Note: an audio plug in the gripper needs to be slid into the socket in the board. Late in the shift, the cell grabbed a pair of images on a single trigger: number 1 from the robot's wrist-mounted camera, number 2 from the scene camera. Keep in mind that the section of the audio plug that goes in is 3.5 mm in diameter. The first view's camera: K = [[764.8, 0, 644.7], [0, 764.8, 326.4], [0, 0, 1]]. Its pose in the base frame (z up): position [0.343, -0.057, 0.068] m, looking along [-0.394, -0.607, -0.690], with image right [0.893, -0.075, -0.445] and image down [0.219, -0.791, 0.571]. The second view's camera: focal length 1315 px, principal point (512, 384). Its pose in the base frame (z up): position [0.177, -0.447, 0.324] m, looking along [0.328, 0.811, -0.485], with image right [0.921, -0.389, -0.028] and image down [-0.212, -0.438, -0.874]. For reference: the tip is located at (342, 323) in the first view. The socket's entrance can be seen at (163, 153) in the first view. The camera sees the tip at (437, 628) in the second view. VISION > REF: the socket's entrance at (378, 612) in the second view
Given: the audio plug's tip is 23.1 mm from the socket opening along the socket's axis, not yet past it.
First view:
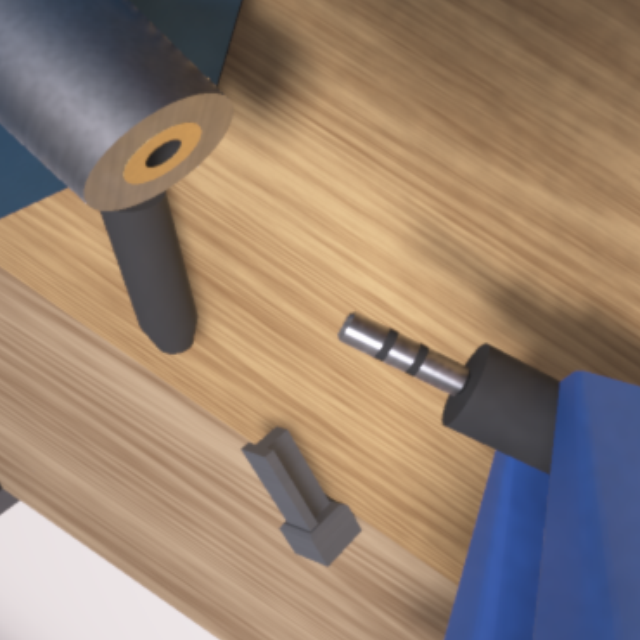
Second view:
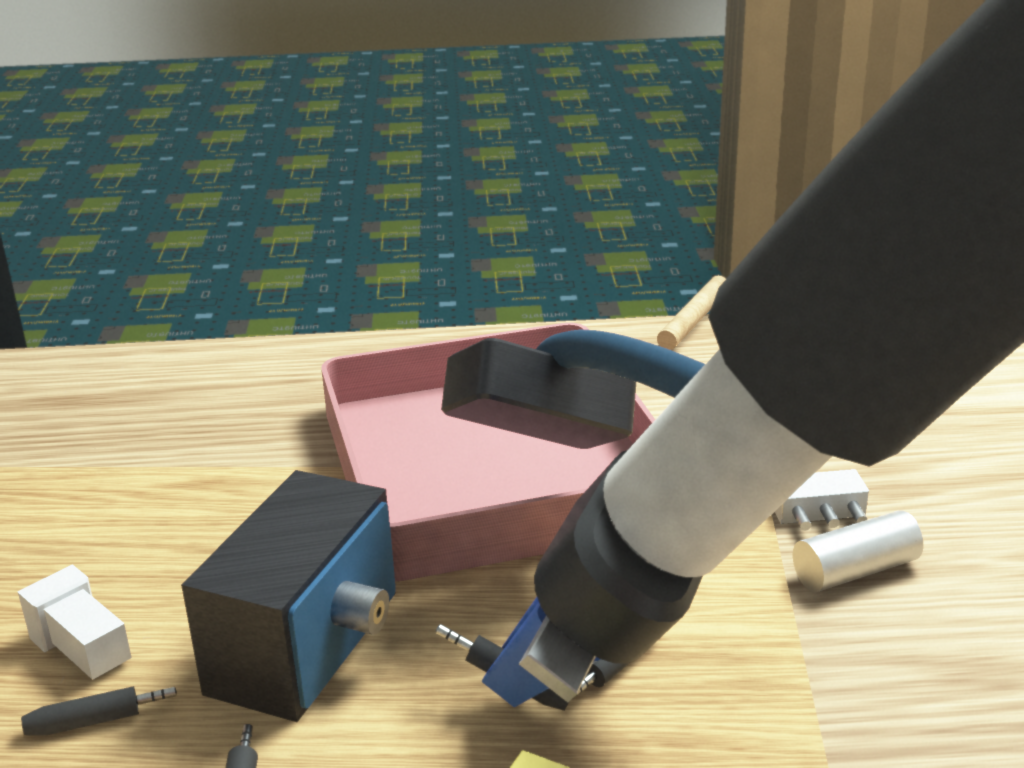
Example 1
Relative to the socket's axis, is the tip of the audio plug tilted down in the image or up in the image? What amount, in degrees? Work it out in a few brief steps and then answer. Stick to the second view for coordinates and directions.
Tip at (437, 628)
50 mm back along its center line: (563, 699)
If it were straight, that would be at (572, 661)
The difference has a component of 39.5 px down in the image
At about 3.0 px/mm, that's 39.5 / 3.0 = 13.2 mm
Its tail end leans asin(13.2 / 50) = 15° that way, so its tip points up in the image
Answer: Up, 15°

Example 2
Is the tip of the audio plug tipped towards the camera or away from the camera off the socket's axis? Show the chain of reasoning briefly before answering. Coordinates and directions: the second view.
If it were straight, the audio plug would be seen about 69° from end-on
It's seen about 84° from end-on
Its tail end leans 84 - 69 = 15° away from the camera, so its tip points towards the camera
Answer: Towards
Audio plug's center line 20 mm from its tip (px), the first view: (512, 407)
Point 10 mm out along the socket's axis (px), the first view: (242, 229)
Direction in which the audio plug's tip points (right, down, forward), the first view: [-0.79, -0.47, -0.39]
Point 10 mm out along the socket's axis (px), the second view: (404, 618)
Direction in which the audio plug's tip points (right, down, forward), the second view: [-0.87, -0.46, 0.15]
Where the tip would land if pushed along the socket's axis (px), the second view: (378, 613)
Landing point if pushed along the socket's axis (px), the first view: (166, 153)
